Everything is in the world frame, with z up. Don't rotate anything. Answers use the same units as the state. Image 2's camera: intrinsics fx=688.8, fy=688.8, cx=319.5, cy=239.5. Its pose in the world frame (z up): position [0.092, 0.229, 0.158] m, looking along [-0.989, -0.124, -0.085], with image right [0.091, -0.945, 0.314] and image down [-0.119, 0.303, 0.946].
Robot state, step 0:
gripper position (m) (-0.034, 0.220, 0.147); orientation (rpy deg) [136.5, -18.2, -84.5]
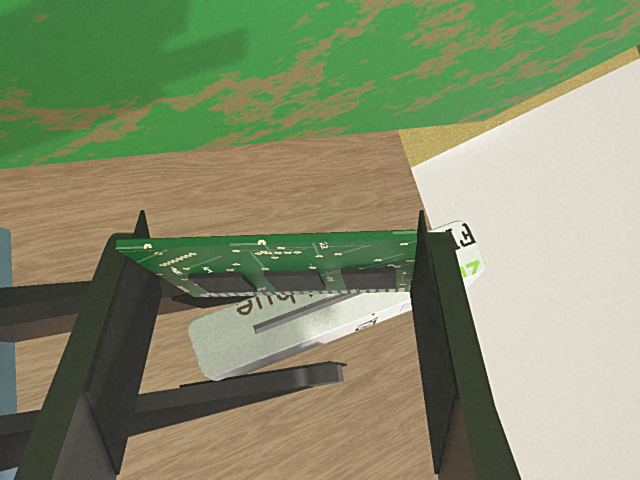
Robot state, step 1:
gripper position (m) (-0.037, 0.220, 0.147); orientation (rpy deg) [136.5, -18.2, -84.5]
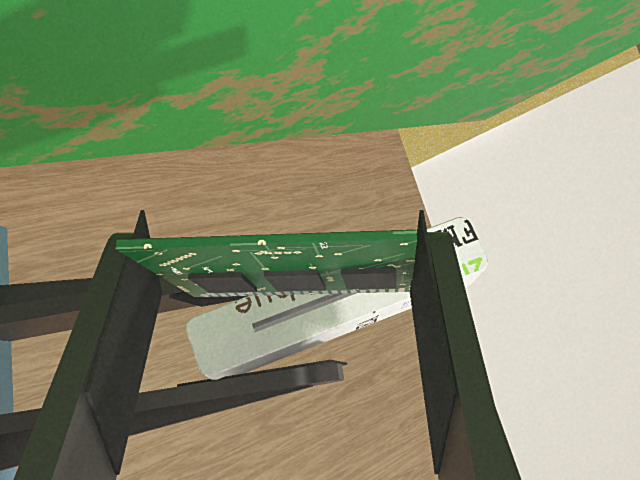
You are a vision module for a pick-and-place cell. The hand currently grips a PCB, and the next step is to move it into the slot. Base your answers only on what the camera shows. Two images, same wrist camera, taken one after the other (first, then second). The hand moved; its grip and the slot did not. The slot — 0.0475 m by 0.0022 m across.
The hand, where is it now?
(-0.037, 0.220, 0.147)

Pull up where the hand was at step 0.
(-0.034, 0.220, 0.147)

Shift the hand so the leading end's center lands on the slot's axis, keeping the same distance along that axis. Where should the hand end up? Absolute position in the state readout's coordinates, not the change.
(-0.037, 0.209, 0.147)
